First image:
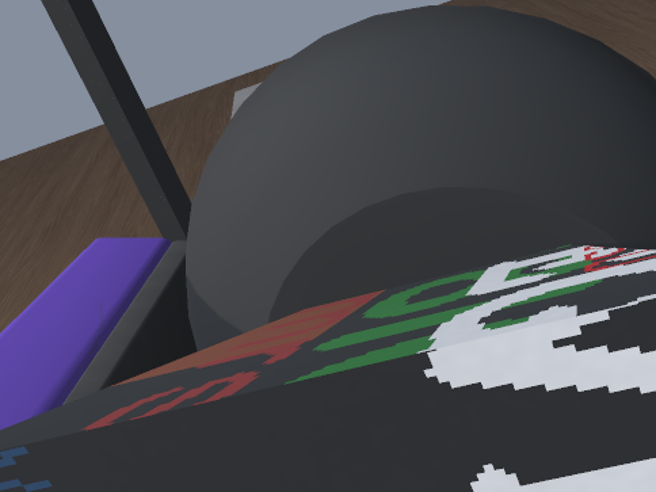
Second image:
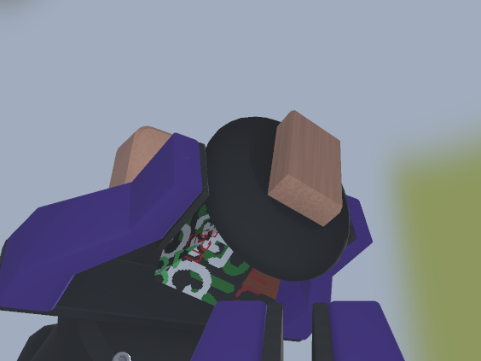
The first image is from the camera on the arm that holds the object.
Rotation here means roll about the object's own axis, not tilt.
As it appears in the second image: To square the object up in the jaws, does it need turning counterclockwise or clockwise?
Counterclockwise
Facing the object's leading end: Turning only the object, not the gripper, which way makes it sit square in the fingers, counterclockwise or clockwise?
Counterclockwise
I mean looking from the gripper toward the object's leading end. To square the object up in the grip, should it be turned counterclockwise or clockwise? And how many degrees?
Clockwise, 16°
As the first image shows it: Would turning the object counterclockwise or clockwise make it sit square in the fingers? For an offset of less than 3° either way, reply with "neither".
Clockwise
